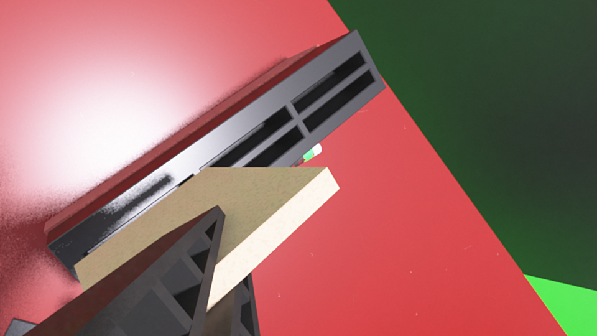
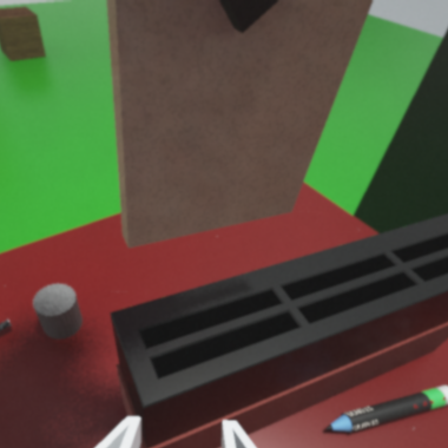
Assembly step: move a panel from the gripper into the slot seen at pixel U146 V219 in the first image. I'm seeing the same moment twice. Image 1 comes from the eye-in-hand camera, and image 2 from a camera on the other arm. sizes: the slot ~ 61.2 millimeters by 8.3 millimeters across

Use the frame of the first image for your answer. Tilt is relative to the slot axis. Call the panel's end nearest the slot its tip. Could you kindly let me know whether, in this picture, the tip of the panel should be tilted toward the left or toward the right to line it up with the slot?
The tip should be tilted toward the right.
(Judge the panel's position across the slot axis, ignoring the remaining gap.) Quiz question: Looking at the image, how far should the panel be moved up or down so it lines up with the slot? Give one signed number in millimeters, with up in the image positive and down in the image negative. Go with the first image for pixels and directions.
-5 mm
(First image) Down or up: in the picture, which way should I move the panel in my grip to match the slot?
down
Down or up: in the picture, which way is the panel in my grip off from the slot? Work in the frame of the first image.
up
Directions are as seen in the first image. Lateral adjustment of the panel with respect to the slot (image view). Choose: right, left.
Right
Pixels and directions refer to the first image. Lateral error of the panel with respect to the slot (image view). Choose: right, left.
Left
